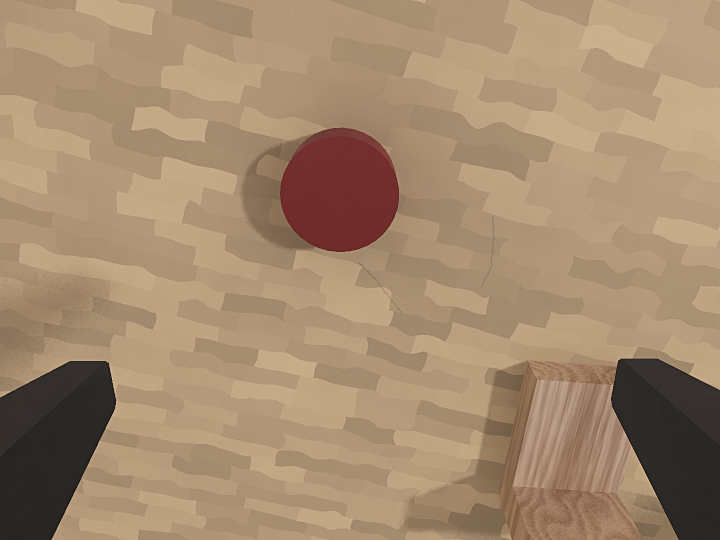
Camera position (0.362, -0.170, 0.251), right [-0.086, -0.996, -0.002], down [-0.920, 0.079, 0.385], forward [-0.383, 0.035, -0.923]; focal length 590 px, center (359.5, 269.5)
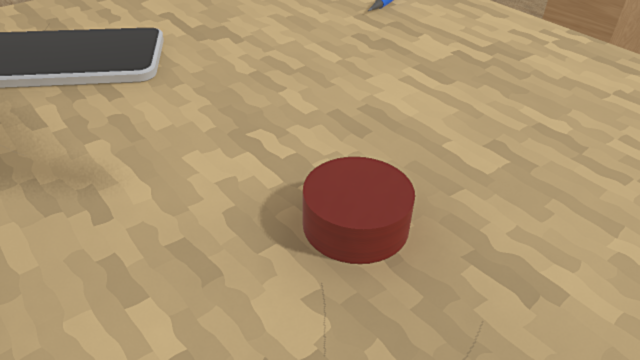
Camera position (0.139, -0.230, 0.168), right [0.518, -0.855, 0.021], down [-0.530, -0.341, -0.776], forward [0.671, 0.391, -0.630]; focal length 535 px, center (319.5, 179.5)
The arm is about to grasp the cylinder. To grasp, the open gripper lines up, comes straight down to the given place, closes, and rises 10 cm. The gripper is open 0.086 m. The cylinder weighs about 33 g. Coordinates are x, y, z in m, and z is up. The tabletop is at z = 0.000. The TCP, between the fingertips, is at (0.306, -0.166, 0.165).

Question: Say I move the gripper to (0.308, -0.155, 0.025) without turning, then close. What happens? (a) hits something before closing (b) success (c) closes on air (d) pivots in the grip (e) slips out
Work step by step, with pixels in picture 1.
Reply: Open fingertips: (223, 177) and (444, 175)
Their height above the table: 0.025 m
Way in: clear.
Between the pads: nothing. They close 0.004 m short of it.
Answer: c

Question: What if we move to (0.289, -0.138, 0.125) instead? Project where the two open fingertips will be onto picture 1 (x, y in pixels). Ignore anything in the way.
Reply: (83, 357) and (431, 355)

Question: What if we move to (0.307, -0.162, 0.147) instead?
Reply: (126, 330) and (558, 328)
